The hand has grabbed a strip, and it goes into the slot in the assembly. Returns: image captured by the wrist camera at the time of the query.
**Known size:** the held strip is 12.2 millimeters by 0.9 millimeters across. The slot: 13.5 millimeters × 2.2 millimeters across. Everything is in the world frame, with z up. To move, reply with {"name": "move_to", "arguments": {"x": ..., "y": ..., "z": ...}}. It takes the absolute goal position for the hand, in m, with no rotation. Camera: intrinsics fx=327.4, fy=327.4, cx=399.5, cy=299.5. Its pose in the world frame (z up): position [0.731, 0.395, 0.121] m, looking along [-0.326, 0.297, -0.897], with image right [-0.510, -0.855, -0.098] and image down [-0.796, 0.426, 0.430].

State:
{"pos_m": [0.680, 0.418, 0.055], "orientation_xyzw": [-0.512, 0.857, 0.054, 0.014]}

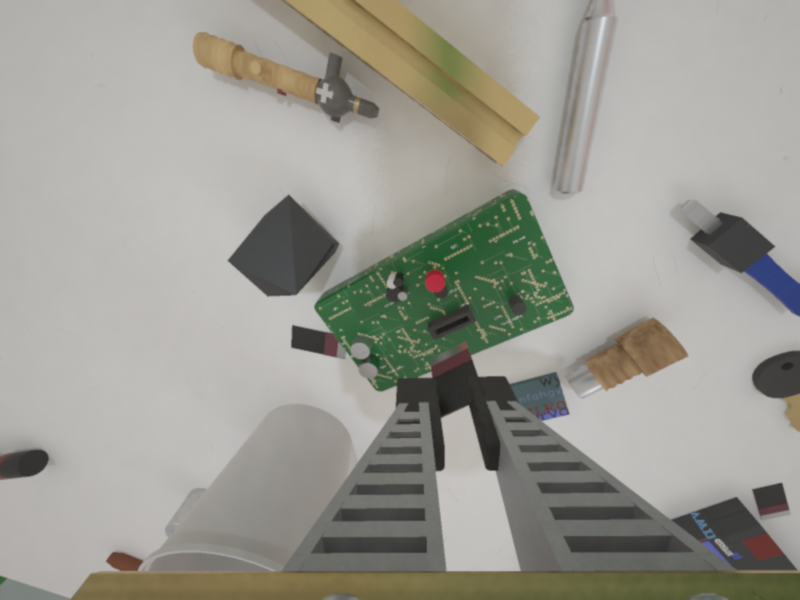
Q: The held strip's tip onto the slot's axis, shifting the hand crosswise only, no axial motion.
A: {"name": "move_to", "arguments": {"x": 0.676, "y": 0.418, "z": 0.055}}
